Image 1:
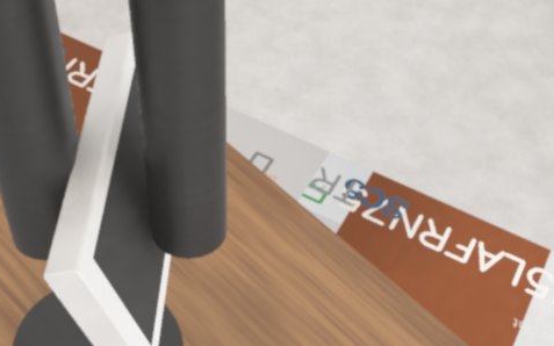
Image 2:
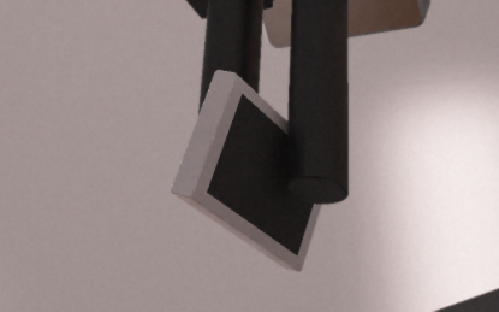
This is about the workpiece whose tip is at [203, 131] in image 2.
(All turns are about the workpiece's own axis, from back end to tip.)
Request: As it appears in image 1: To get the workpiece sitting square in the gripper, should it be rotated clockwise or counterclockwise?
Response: clockwise

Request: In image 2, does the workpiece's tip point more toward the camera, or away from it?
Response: toward

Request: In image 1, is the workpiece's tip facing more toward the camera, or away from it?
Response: away
